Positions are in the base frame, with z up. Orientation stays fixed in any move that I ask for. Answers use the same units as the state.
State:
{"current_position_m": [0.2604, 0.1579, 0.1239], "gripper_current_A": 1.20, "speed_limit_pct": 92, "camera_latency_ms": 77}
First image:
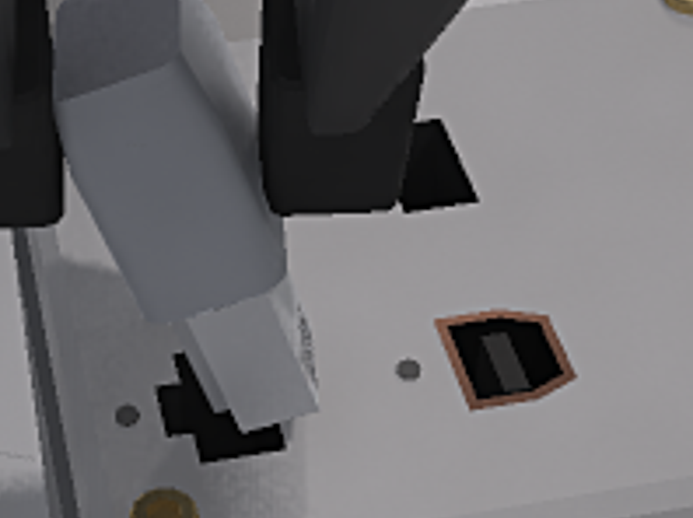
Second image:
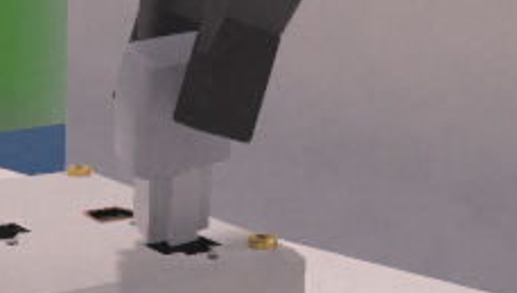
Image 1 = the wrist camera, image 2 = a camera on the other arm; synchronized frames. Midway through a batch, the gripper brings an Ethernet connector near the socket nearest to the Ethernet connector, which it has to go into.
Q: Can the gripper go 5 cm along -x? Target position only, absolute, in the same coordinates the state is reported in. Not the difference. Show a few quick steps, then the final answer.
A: Now at [0.2604, 0.1579, 0.1239]
Move by [-0.0500, 0.0000, 0.0000]
x: 0.2604 - 0.0500 = 0.2104
y: 0.1579 + 0.0000 = 0.1579
z: 0.1239 + 0.0000 = 0.1239
Final answer: [0.2104, 0.1579, 0.1239]
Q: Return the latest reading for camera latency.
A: 77 ms
